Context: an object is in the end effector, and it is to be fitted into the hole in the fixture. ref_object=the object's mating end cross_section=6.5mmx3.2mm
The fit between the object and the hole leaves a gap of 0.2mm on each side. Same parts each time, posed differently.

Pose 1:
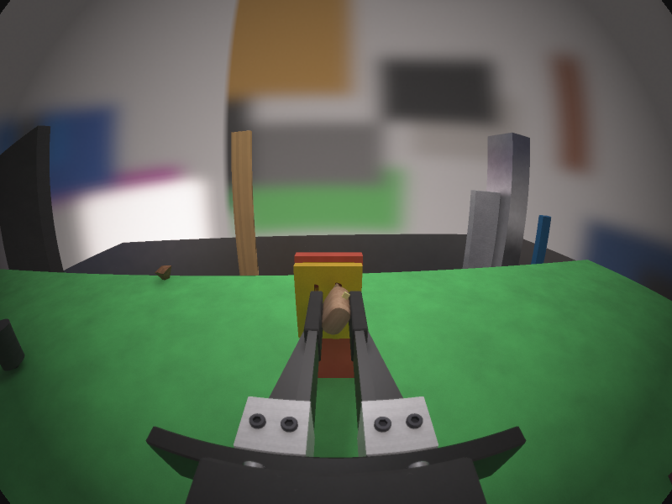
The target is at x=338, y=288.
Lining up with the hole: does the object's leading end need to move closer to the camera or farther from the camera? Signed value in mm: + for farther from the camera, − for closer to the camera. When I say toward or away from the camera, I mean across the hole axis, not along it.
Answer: 0.5

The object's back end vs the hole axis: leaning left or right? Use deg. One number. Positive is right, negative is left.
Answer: 0.0

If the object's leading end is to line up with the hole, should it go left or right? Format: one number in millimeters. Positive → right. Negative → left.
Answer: 1.3

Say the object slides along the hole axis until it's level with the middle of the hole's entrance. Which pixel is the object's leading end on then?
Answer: x=335, y=287

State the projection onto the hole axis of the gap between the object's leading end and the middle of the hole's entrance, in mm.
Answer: 2.0

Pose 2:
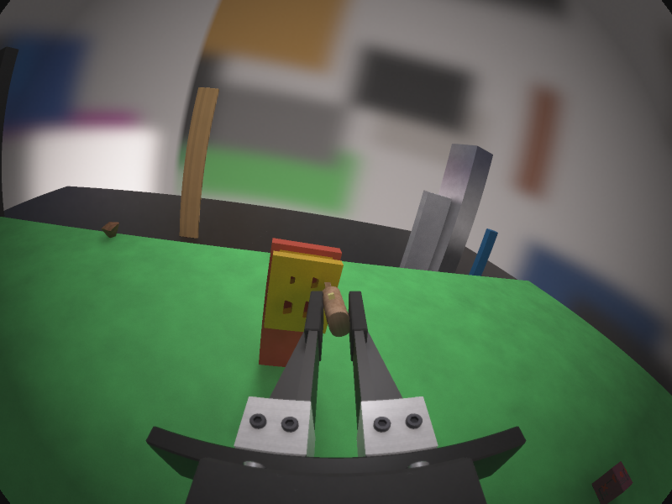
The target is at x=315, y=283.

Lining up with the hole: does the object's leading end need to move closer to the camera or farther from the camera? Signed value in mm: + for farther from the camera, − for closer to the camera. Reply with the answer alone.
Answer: -3.3

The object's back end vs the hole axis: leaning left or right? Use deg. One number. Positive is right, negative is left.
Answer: 0.0

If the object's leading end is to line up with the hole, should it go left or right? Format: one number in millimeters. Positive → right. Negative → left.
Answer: -6.5

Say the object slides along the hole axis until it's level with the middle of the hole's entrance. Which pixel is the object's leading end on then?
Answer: x=327, y=285

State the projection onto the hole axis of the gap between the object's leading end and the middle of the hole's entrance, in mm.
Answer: 1.0

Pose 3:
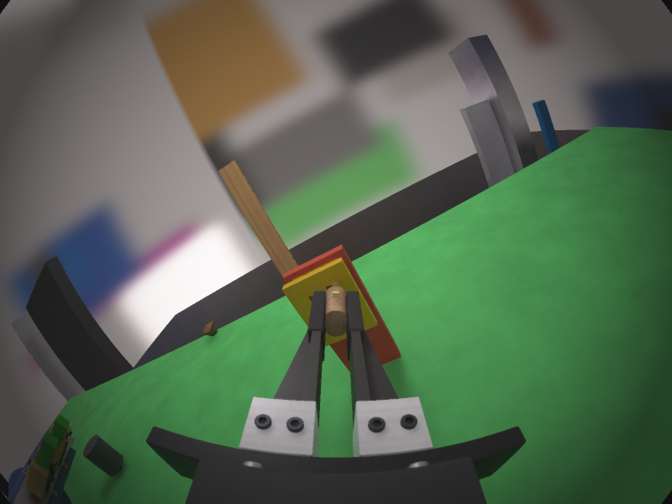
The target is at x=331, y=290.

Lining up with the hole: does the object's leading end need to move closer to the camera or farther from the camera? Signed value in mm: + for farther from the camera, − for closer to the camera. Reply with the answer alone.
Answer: 2.4

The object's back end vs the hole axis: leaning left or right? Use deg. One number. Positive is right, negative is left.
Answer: 0.4

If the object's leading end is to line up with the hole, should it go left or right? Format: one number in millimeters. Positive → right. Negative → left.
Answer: -2.3

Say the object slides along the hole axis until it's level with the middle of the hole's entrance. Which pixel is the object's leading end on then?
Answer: x=335, y=286

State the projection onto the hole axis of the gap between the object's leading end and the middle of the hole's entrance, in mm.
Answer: 0.4

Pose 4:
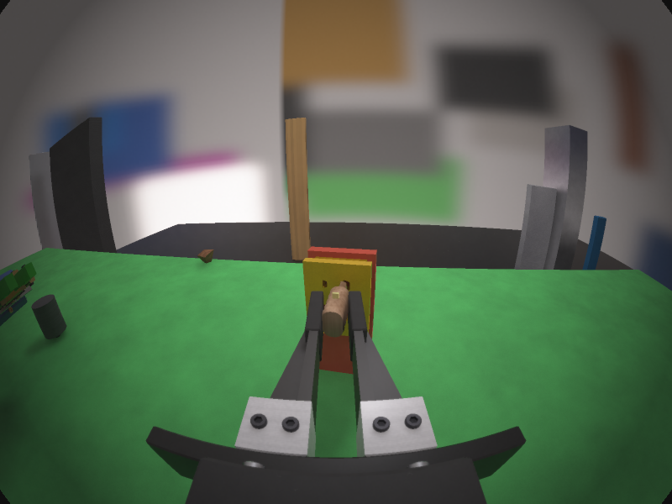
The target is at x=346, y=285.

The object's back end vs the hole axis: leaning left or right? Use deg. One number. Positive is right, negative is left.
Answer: 3.6

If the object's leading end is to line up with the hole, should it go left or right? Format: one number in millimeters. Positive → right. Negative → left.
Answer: 1.3

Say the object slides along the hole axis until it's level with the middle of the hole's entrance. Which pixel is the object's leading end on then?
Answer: x=344, y=285

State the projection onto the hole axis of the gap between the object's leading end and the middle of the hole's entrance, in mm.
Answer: 1.0

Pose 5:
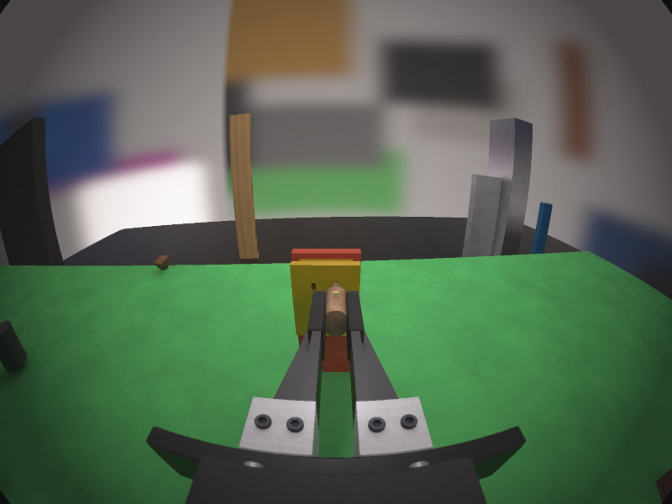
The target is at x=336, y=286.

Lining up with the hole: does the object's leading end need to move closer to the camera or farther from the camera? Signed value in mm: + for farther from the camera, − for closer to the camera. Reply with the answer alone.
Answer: 0.0

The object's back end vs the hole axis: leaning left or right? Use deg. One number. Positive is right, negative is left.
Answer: 0.0

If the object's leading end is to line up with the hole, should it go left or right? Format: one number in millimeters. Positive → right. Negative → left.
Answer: 0.0

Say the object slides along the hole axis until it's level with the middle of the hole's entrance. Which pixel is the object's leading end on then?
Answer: x=336, y=286

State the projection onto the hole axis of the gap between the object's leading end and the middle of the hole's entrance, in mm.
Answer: 0.2

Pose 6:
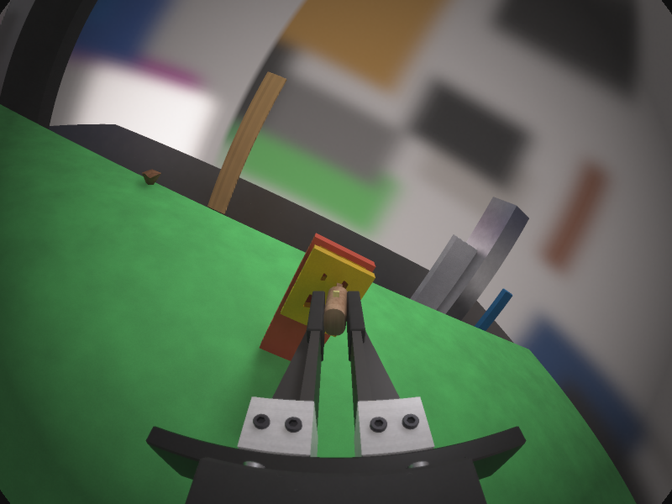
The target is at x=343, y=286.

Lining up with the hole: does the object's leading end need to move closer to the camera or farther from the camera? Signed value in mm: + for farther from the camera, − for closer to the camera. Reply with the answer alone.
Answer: 0.7

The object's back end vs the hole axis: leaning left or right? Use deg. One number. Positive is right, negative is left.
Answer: -4.5

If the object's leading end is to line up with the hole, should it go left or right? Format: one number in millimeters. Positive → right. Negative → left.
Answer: 2.2

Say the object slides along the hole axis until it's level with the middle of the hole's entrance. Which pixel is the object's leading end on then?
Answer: x=339, y=285

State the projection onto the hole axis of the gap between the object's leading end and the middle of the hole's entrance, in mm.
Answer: 2.7

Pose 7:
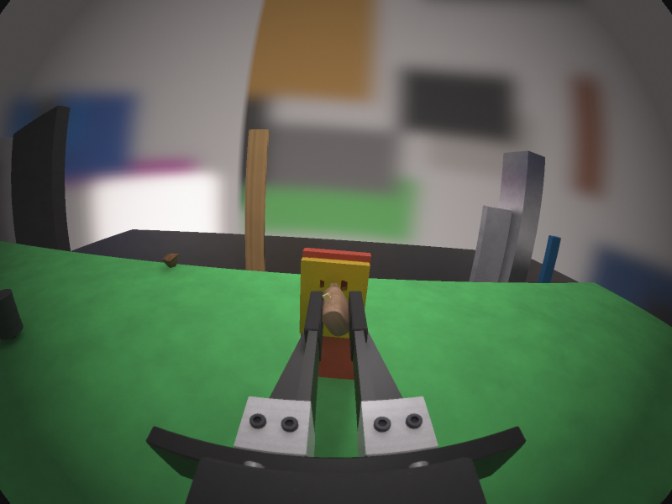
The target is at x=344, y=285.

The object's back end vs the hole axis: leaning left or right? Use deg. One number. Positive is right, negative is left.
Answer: 3.4

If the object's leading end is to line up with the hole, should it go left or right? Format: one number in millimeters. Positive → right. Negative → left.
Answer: 4.4

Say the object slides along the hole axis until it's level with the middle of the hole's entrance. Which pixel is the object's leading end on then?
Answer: x=336, y=285

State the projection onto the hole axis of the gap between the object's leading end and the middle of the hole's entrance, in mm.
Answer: 2.3
